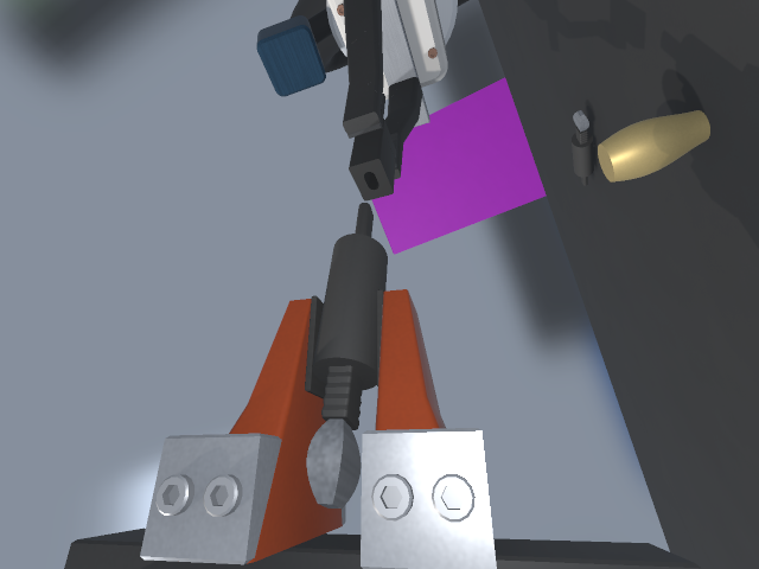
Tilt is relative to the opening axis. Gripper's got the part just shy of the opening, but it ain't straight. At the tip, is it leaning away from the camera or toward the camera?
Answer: Toward

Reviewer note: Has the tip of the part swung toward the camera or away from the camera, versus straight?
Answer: The tip has swung 4° toward the camera.

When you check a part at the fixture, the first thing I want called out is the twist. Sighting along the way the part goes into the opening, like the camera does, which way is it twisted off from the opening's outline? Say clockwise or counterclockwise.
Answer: clockwise

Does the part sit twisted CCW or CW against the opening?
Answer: It sits twisted 8° CW.

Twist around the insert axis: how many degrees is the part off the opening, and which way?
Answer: 8°, clockwise

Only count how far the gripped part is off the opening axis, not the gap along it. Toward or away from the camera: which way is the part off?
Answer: Toward the camera

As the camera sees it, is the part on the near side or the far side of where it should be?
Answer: the near side

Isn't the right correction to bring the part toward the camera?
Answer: No
